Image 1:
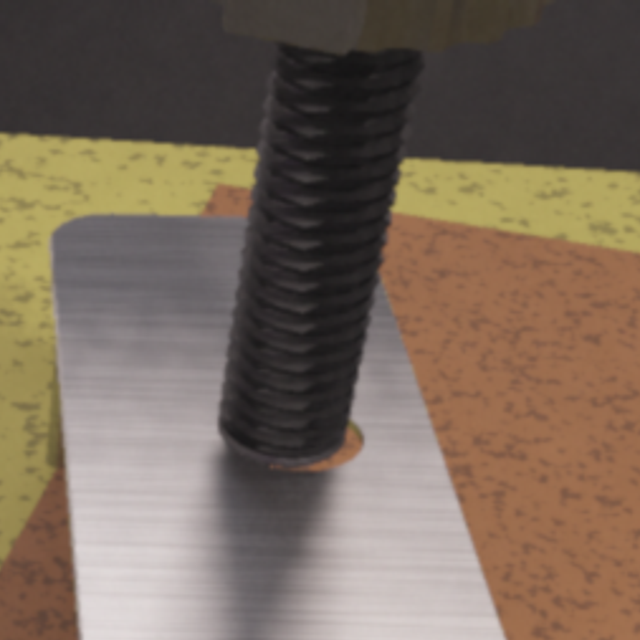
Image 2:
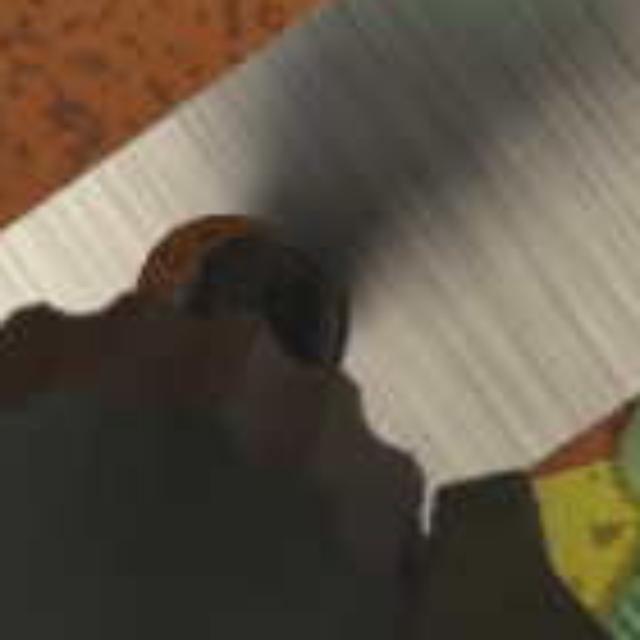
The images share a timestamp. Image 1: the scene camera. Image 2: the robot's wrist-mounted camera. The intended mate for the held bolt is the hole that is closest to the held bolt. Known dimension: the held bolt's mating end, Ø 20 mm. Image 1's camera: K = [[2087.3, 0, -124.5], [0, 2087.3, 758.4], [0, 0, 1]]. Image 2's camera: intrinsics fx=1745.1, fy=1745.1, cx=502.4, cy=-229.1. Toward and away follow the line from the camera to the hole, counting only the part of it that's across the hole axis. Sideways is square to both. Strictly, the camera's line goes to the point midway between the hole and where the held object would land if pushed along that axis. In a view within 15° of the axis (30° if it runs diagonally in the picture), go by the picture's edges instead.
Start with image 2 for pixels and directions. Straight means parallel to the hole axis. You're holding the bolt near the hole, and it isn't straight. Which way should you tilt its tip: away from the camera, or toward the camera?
toward
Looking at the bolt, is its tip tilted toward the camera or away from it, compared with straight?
away
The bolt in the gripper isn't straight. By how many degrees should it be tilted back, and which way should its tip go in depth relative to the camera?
3°, tip toward the camera
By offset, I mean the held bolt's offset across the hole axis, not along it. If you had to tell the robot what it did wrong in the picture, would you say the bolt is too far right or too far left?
I'd say it's too far right.
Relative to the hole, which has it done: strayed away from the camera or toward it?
toward
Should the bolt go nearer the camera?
No
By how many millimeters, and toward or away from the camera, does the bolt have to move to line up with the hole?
2.7 mm away from the camera.
